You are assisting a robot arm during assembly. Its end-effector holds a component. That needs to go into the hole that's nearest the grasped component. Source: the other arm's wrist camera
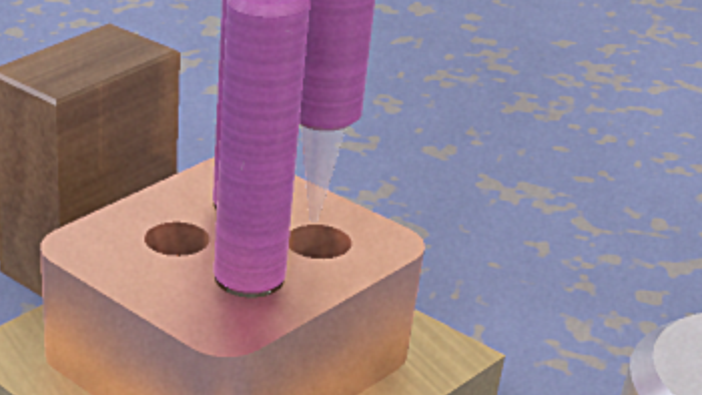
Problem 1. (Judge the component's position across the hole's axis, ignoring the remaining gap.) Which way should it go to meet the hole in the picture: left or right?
Right

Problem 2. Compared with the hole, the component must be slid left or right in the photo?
Right

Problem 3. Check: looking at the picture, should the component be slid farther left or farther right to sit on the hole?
Farther right
